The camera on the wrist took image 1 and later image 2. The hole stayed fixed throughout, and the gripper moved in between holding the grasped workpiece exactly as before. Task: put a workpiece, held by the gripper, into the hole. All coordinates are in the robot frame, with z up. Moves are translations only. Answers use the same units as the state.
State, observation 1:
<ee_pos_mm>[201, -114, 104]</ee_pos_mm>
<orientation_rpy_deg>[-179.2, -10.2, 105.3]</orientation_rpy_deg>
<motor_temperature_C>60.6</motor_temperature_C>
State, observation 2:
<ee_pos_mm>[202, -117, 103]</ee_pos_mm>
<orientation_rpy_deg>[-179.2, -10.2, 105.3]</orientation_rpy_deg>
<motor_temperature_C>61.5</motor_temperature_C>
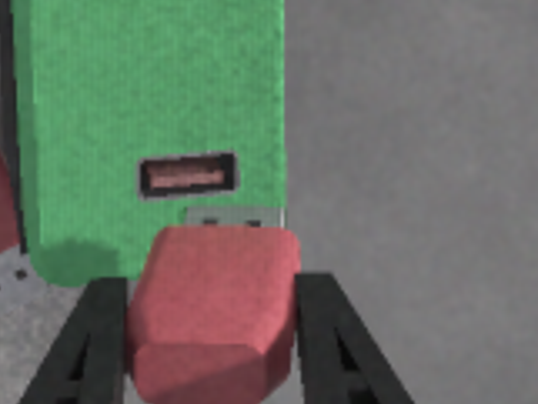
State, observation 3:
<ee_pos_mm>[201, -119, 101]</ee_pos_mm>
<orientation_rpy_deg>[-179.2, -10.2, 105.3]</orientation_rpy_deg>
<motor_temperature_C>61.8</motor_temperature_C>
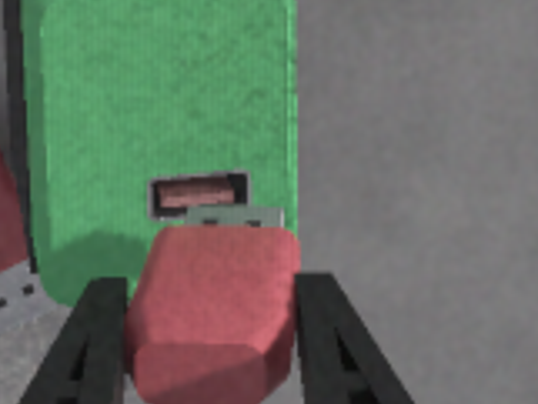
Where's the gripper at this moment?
[201, -119, 101]

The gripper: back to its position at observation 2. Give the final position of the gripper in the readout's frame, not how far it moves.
[202, -117, 103]

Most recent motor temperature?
61.8 C
